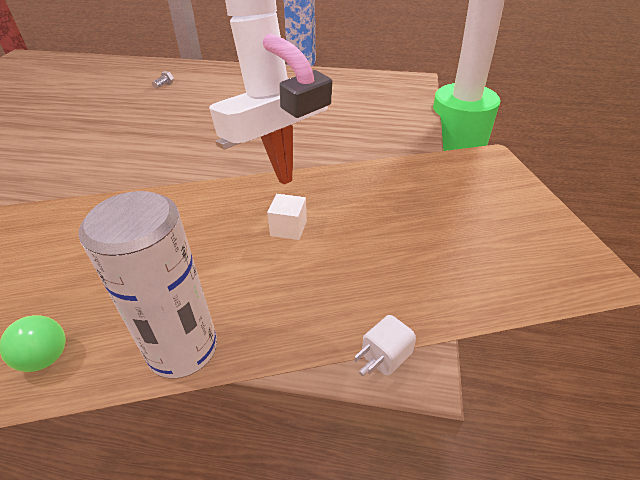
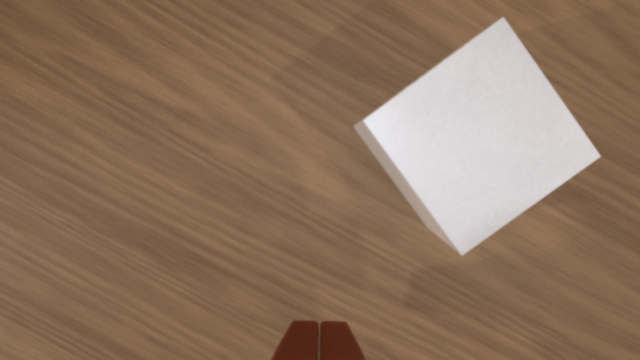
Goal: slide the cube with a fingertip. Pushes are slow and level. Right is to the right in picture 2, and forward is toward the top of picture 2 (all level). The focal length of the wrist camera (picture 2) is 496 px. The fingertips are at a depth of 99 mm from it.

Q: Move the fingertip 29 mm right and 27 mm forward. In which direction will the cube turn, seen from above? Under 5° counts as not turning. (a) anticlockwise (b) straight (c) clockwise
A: a
